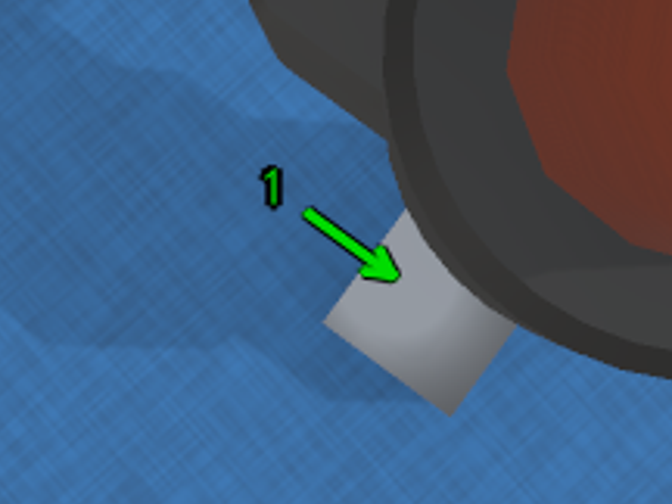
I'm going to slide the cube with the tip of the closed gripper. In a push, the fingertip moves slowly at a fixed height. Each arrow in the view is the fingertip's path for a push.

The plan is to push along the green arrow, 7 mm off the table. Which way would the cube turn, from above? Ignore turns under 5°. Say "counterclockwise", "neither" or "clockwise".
neither
